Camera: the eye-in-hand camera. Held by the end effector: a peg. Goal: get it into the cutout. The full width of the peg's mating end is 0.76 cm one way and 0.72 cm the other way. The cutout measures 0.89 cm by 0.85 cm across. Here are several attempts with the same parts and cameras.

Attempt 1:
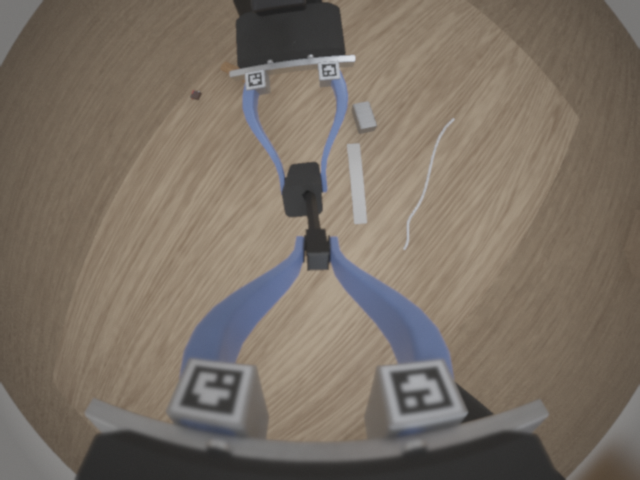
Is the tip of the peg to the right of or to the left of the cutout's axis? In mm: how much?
1.9 mm right
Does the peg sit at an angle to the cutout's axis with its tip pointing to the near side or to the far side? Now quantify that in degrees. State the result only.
2.3 deg to the near side
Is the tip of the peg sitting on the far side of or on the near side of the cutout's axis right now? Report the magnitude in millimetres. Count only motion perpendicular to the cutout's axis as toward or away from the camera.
0.7 mm to the near side
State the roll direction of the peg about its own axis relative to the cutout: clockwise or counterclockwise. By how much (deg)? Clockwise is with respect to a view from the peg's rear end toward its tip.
6.4 deg clockwise

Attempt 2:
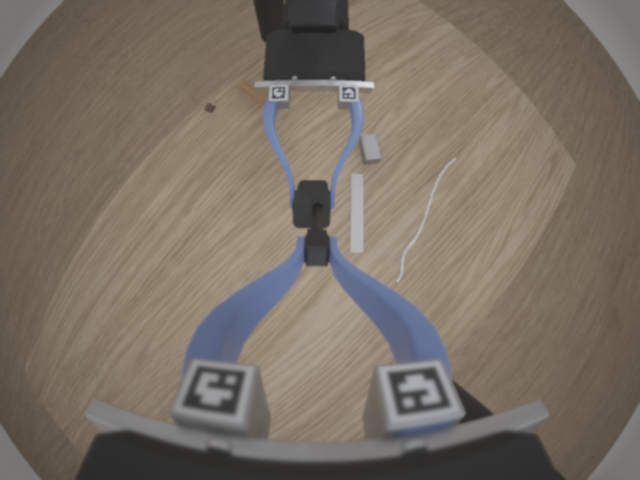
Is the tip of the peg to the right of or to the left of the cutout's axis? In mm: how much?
0.1 mm left
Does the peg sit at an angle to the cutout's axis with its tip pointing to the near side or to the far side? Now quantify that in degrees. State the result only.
0.5 deg to the far side
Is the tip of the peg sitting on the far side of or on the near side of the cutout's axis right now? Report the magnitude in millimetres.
0.1 mm to the near side
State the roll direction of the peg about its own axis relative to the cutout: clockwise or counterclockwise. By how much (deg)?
0.0 deg

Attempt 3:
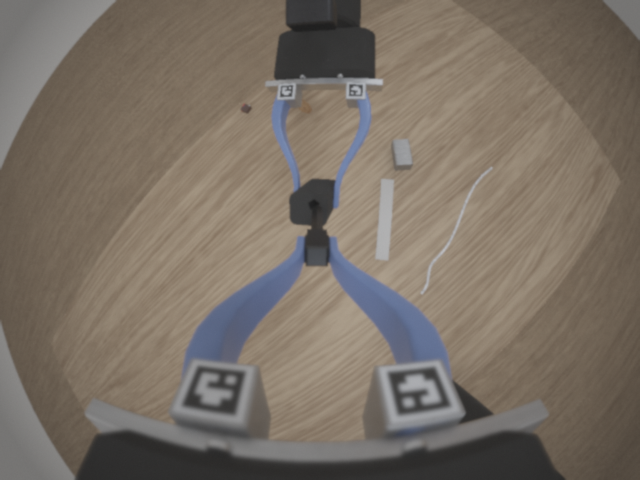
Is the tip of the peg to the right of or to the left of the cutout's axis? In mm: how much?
2.8 mm right
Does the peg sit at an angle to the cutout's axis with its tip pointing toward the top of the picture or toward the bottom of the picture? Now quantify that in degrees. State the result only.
1.1 deg up
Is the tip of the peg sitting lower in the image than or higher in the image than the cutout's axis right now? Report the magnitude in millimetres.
3.0 mm lower
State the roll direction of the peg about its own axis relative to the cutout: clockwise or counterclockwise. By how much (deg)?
0.0 deg

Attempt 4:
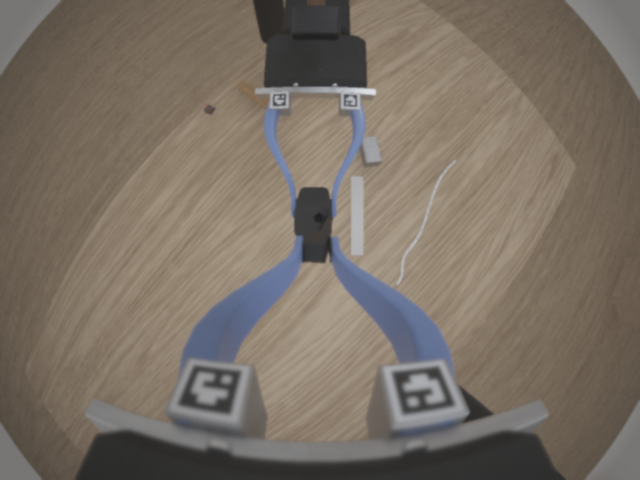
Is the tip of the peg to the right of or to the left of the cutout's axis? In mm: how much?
7.7 mm right
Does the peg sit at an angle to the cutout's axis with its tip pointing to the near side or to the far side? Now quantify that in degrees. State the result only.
8.5 deg to the far side
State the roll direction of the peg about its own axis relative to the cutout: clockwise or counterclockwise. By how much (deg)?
0.0 deg

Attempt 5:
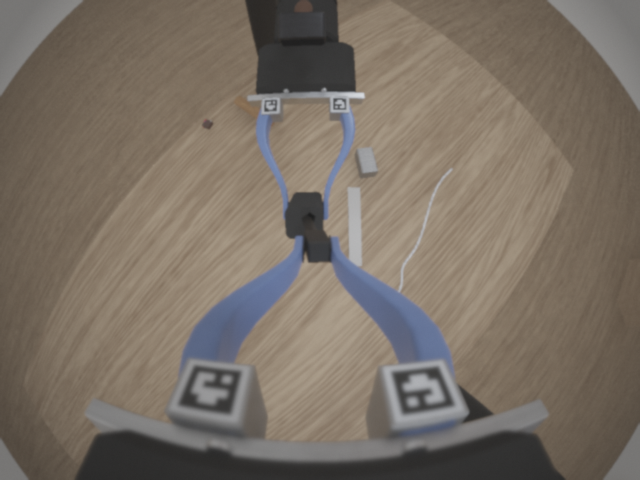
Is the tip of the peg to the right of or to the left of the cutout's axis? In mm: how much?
2.6 mm left
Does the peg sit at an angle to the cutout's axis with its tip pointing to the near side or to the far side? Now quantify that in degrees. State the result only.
5.2 deg to the far side
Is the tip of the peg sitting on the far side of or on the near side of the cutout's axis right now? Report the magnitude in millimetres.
0.6 mm to the far side
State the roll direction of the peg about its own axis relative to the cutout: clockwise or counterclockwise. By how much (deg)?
1.1 deg clockwise

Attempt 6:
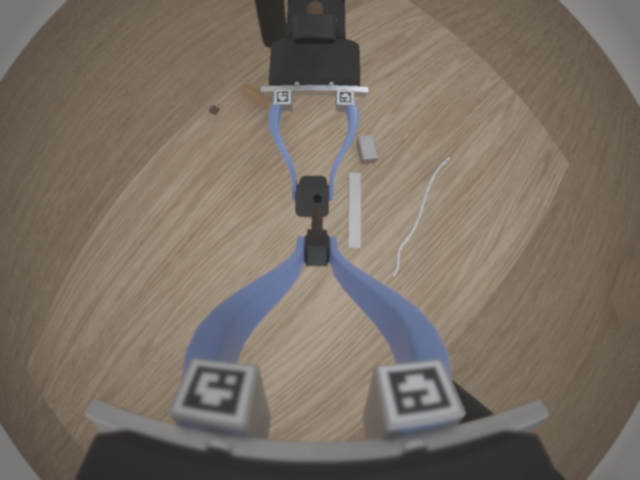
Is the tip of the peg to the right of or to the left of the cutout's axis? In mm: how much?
0.0 mm
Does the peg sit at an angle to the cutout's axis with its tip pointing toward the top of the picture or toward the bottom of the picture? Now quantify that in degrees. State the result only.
0.0 deg
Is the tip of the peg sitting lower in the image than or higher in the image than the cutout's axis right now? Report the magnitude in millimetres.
0.0 mm

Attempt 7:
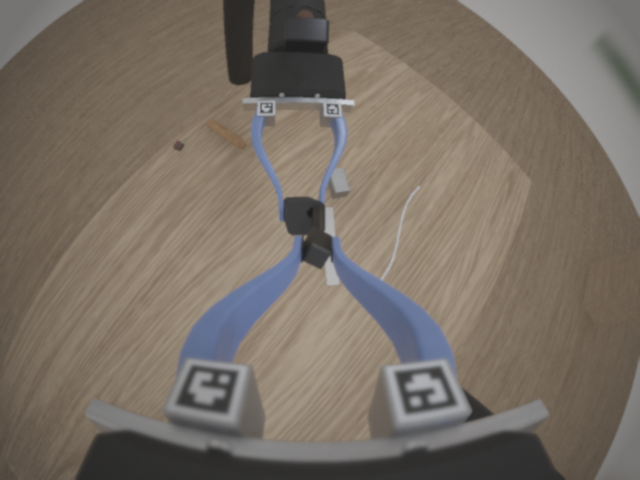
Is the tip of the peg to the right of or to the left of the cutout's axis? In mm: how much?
3.7 mm right
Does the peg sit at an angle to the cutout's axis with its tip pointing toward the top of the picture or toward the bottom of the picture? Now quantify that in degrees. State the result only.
11.0 deg up
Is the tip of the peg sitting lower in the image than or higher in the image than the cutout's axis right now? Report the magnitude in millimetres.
3.0 mm higher
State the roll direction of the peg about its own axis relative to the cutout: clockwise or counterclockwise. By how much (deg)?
28.0 deg clockwise
